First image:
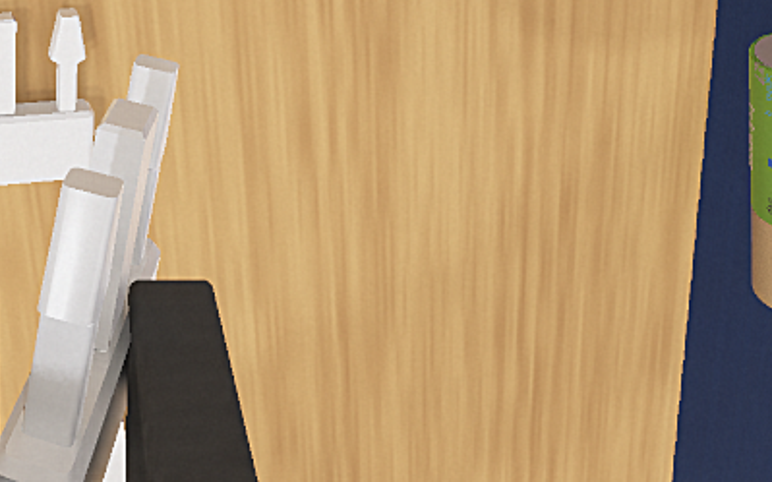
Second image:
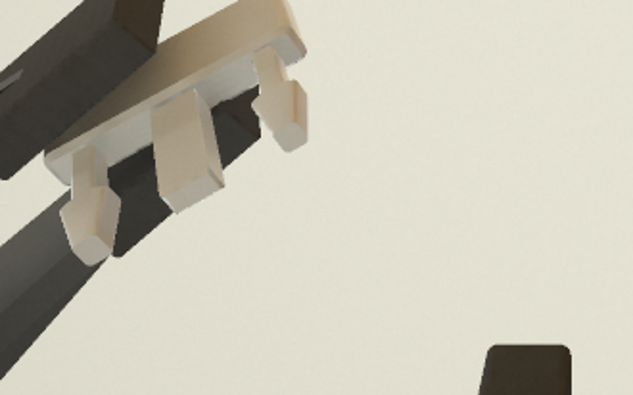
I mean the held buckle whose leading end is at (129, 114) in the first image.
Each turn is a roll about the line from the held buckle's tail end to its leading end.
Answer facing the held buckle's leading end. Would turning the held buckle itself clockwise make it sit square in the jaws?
No
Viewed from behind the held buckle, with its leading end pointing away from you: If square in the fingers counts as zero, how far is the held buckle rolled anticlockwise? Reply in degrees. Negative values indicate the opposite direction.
14
